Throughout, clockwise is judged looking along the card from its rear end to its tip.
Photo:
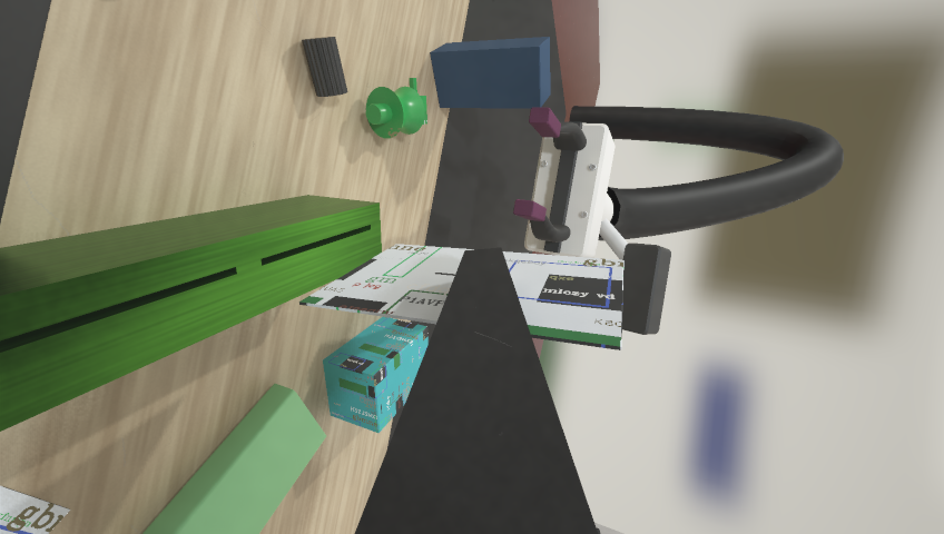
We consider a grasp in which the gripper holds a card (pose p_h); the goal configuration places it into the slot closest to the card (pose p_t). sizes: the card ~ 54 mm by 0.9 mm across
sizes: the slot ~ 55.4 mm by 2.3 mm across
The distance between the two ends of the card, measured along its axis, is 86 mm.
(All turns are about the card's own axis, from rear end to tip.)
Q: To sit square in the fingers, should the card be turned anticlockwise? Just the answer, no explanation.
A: Yes
